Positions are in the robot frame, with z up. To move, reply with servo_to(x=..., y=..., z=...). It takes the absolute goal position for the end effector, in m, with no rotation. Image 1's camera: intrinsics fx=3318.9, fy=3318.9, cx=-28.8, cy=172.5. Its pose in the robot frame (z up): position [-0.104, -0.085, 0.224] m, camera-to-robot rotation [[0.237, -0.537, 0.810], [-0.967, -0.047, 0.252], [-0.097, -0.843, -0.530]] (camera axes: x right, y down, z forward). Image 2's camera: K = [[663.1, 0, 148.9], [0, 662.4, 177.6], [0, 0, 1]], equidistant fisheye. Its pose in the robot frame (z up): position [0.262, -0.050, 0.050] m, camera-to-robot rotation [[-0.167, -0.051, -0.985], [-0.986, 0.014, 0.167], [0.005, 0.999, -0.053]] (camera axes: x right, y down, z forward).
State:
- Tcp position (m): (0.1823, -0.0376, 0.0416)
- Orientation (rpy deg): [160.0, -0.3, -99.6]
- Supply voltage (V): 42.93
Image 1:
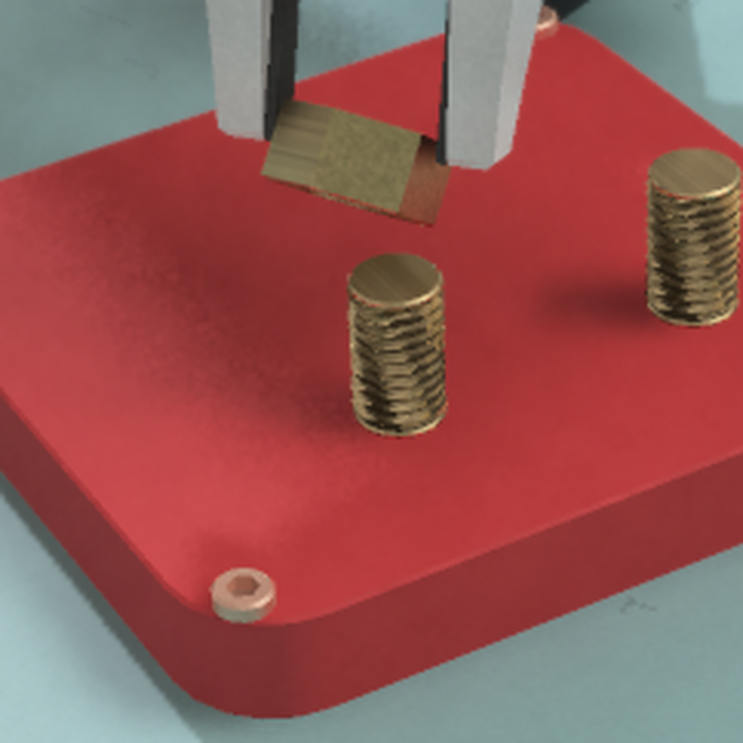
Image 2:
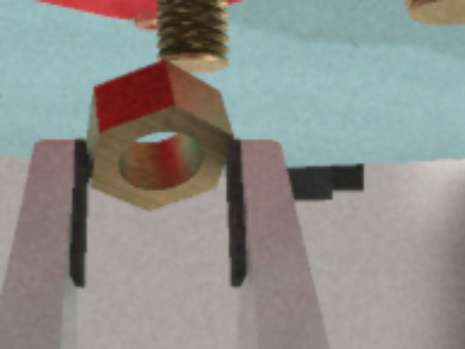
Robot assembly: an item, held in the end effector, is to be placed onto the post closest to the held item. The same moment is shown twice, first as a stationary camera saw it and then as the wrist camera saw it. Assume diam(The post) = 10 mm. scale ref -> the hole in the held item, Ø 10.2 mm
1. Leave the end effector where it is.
servo_to(x=0.1823, y=-0.0376, z=0.0416)
